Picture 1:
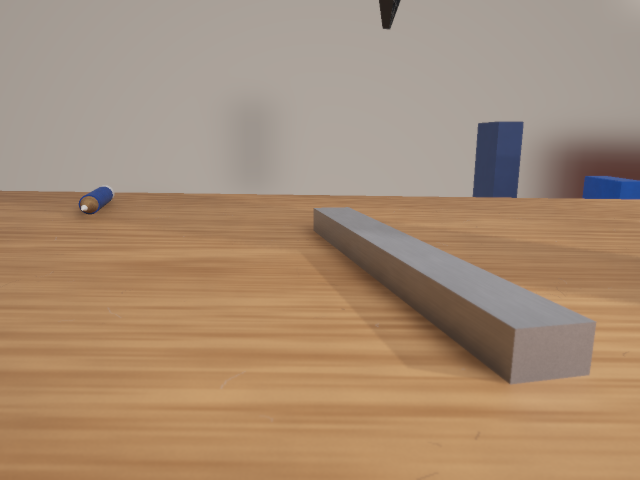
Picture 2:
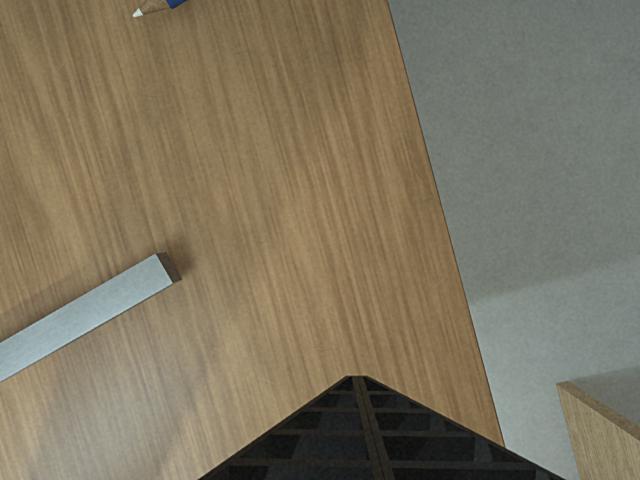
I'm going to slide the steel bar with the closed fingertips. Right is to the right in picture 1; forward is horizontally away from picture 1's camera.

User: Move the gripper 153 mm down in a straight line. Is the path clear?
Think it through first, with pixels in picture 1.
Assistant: Path of the gripper's tip: [386, 28] to [380, 183]
Height above the table: 178 mm to 25 mm
Nothing is in the way.
Answer: Yes
